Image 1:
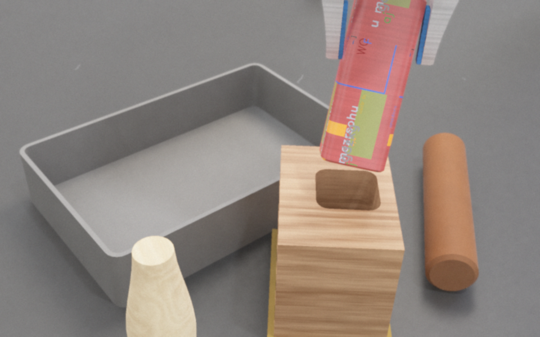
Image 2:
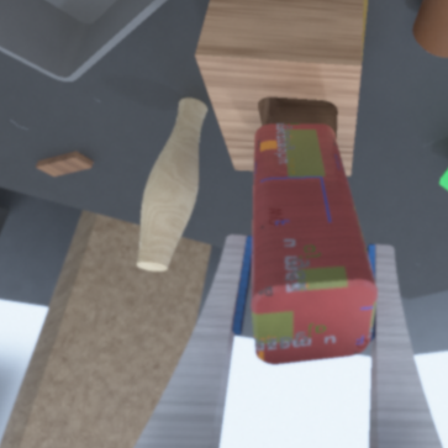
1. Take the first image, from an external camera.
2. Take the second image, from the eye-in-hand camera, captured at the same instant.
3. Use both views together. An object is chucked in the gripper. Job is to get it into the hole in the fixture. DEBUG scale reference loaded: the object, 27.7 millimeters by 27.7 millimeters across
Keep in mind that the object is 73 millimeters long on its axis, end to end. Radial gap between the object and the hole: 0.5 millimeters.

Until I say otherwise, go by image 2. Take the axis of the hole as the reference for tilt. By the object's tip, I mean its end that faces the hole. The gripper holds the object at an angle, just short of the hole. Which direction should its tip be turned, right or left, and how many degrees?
Right, 7 degrees
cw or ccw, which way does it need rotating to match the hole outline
ccw
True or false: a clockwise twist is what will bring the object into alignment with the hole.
False
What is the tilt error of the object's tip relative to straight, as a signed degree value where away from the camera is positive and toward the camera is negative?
+27°
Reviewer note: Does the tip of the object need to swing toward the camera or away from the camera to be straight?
The tip needs to swing 27° toward the camera.
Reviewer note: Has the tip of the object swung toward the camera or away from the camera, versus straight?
The tip has swung 27° away from the camera.
